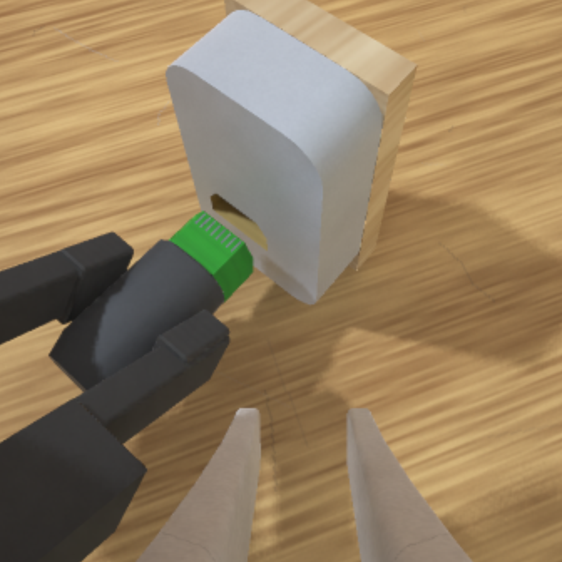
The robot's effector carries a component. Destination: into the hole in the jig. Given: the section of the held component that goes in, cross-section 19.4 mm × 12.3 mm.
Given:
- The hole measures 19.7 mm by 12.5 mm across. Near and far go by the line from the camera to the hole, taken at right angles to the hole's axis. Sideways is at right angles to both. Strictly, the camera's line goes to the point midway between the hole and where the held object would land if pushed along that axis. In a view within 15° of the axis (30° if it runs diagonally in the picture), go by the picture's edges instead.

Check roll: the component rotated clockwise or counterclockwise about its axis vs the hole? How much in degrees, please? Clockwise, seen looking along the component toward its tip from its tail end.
Clockwise, 2 deg
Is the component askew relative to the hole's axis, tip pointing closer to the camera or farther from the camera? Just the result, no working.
Farther
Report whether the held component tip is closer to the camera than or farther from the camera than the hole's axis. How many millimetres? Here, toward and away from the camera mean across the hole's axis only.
Closer, 3.8 mm
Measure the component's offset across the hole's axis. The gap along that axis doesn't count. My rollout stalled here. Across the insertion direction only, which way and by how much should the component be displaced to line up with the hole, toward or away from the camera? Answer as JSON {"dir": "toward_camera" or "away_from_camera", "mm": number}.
{"dir": "away_from_camera", "mm": 3.8}
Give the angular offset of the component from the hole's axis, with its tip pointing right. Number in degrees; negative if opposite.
+1
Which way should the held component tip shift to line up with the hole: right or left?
Left
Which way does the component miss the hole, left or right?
right
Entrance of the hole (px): (238, 219)
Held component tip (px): (225, 238)
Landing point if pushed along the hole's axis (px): (243, 218)
